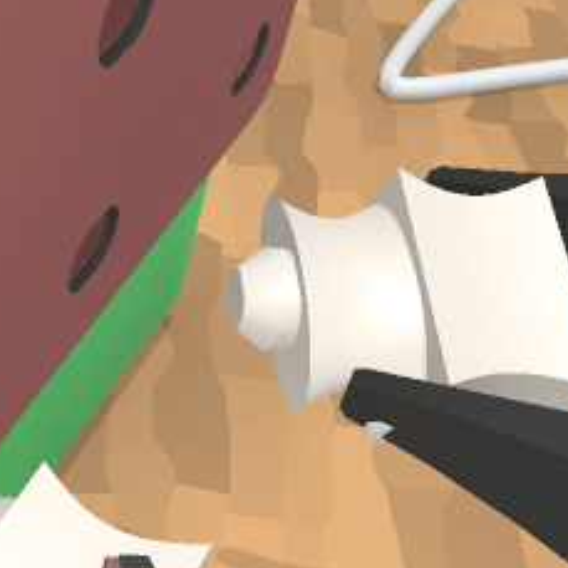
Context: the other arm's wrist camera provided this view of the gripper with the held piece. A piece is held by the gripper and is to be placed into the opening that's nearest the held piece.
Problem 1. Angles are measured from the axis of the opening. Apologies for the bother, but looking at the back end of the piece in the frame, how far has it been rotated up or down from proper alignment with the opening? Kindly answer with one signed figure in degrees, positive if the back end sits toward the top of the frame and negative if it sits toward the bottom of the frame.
+19°

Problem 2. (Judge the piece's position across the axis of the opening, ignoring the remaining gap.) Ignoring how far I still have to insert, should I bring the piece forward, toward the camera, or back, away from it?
I should bring it back.

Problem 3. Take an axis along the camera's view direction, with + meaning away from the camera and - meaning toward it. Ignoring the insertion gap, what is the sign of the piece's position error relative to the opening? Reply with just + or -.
-

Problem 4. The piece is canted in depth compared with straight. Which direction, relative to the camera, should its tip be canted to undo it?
Away from the camera

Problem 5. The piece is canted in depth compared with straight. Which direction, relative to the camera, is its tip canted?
Toward the camera

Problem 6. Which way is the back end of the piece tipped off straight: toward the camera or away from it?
The back end is tipped away from the camera.

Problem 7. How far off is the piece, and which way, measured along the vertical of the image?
1.4 mm toward the top

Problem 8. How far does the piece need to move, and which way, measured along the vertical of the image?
1.4 mm toward the bottom
